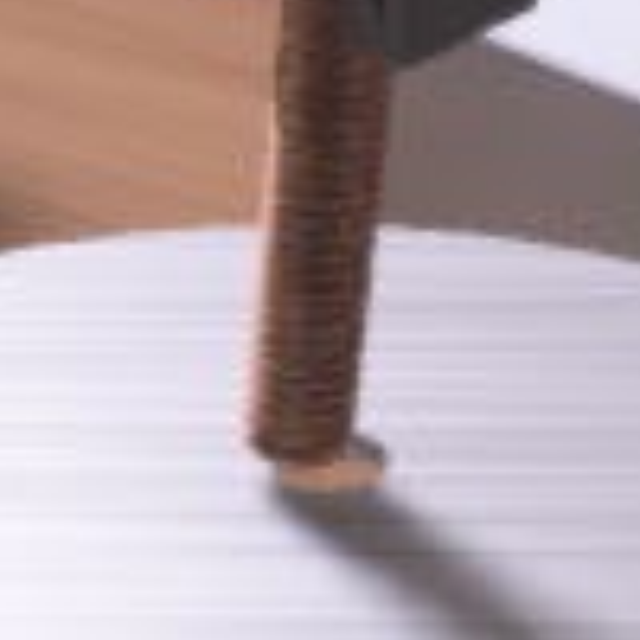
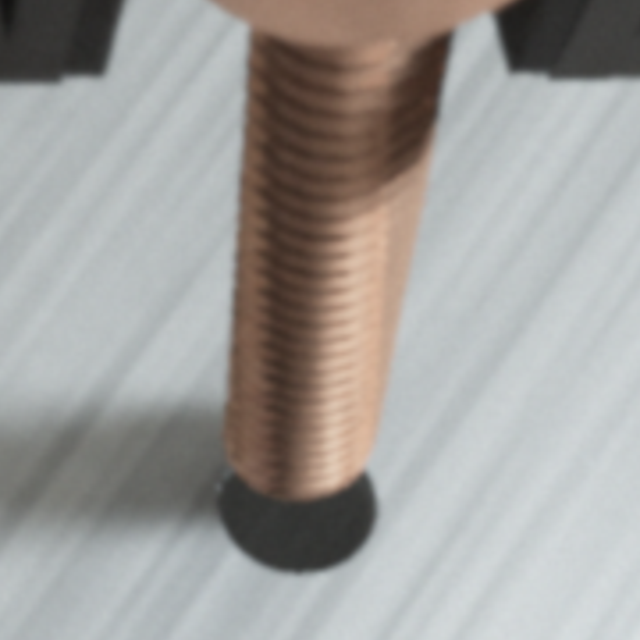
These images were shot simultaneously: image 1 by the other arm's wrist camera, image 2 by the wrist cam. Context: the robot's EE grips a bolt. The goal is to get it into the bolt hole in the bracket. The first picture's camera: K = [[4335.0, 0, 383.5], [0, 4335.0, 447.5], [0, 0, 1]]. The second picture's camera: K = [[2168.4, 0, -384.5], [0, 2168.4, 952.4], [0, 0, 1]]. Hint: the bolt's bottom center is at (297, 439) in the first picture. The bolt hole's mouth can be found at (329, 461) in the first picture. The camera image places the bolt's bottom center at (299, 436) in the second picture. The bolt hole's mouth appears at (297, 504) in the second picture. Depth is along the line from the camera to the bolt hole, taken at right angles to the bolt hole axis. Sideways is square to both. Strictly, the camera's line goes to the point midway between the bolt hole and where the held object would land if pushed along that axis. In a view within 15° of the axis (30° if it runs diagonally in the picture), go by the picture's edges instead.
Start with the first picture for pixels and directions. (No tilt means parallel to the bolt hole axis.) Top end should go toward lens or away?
away
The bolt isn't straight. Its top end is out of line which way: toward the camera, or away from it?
toward
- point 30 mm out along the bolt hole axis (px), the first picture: (316, 67)
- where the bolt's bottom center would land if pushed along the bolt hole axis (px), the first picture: (298, 472)
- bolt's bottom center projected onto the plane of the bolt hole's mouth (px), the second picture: (289, 461)
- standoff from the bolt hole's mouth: 2.6 mm
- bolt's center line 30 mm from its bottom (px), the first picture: (336, 63)
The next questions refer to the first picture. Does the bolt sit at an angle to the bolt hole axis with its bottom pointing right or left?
left
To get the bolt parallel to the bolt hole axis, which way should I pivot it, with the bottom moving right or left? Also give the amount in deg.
right, 7 degrees
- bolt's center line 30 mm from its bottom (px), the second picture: (342, 95)
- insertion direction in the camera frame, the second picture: [0.09, 0.29, 0.95]
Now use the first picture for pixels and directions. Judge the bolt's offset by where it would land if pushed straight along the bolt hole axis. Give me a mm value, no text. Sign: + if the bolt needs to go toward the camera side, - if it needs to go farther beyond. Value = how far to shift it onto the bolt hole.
-1.5
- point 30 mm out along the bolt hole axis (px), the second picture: (446, 149)
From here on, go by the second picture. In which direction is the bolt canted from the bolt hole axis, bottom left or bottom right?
right
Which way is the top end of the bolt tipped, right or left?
It's tipped left.
